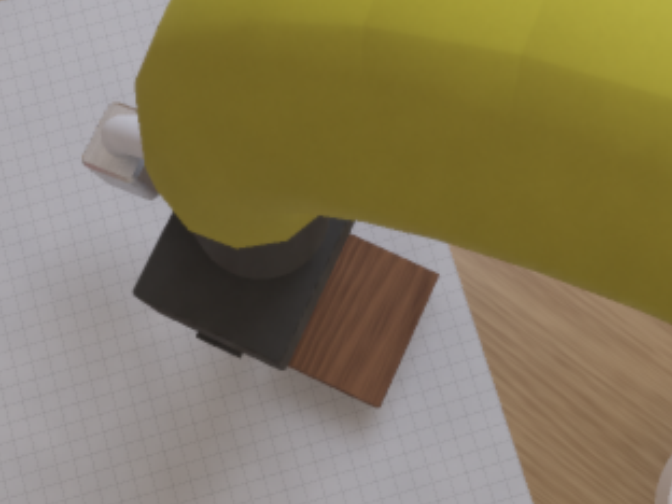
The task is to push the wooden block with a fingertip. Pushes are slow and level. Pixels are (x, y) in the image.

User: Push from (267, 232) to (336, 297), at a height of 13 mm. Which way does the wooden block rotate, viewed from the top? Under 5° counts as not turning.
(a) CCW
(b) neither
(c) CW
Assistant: b
